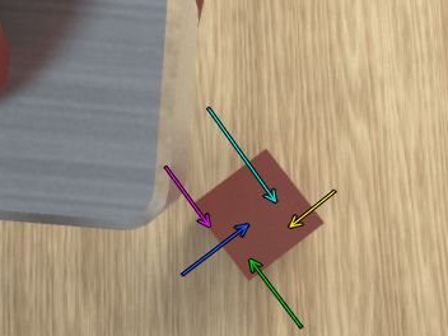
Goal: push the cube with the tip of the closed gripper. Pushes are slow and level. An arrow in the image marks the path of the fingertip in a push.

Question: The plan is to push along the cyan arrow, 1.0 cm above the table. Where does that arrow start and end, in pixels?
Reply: From (208, 108) to (275, 201)

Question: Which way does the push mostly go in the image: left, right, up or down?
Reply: down

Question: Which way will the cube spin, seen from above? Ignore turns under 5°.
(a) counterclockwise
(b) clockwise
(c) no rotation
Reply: b
